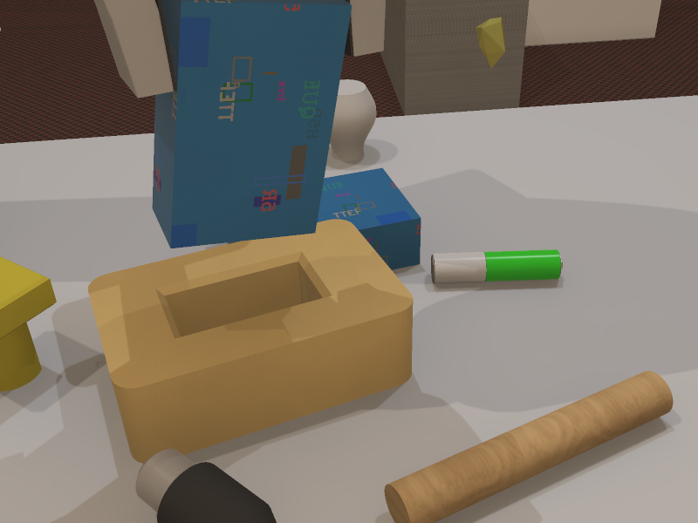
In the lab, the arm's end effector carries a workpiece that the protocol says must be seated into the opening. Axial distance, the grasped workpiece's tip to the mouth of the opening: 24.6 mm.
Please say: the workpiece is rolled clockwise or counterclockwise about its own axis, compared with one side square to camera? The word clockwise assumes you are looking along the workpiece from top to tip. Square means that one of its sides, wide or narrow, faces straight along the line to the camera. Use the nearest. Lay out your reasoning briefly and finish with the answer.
Across its tip, its midline runs from (161, 228) to (302, 214)
Square to the camera, that would run from (159, 213) to (307, 228)
So it's rolled about 21° counterclockwise
=> Counterclockwise

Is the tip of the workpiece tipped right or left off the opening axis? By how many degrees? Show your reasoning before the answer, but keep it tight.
Tip at (234, 221)
50 mm back along its center line: (250, 45)
If it were straight, that would be at (211, 43)
The difference has a component of 38.8 px right
At about 4.19 px/mm, that's 38.8 / 4.19 = 9.3 mm
Its top leans asin(9.3 / 50) = 11° that way, so its tip points left
=> 11 deg left

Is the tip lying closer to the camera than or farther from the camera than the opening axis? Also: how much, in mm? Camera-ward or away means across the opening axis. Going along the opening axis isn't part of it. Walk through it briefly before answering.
Tip at (234, 221), opening at (242, 291)
Gap along the axis ≈ 24.6 mm
Pushed straight in, it lands at (243, 293)
Its miss has a component of 1.3 px closer to the camera
Scale that way ≈ 2.0 px/mm
Offset = 1.3 / 2.0 = 0.6 mm
=> 0.6 mm closer

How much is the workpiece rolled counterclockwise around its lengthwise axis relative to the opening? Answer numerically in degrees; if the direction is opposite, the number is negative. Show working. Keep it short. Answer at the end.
Across its tip, its midline runs from (161, 228) to (302, 214)
Matched to the opening, that would run from (160, 227) to (302, 215)
So it's rolled about 2° counterclockwise
=> 2
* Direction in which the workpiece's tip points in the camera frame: [-0.16, 0.82, 0.55]
